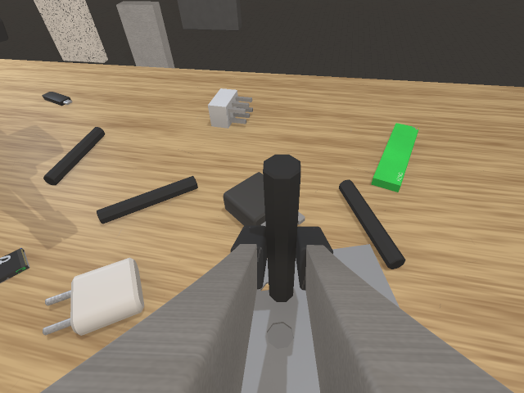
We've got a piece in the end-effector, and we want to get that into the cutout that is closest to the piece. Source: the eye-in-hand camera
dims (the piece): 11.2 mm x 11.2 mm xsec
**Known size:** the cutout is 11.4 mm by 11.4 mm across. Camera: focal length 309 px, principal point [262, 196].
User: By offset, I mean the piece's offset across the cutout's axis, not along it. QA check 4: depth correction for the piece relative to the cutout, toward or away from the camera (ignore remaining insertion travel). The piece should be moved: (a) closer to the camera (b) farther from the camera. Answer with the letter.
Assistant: b
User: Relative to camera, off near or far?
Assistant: Near
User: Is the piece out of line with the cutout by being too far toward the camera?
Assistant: Yes
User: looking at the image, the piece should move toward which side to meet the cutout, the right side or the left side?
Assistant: the left side
